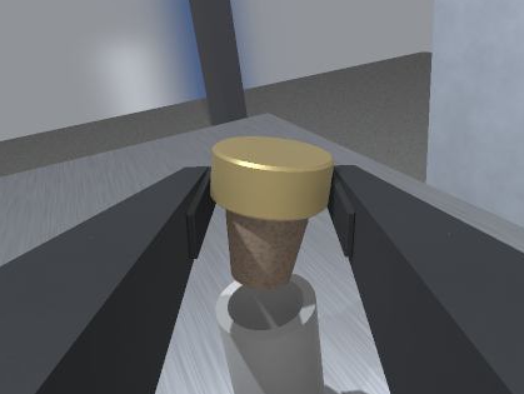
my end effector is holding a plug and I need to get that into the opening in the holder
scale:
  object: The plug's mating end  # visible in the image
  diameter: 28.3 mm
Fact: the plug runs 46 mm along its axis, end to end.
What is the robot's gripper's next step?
Swing the plug's tail end 13° left and 5° toward the camera, pivoting on its tip. Then guide it straight in.
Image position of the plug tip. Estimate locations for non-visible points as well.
(261, 272)
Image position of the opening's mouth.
(265, 301)
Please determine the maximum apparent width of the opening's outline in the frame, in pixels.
77 px
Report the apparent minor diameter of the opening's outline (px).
52 px
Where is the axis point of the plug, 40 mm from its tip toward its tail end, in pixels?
(272, 166)
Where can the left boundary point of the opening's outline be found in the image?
(227, 308)
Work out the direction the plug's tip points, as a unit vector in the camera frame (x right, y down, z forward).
[-0.10, 0.94, 0.32]
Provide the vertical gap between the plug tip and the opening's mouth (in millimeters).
13.1 mm
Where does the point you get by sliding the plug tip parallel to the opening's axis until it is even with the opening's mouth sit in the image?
(265, 301)
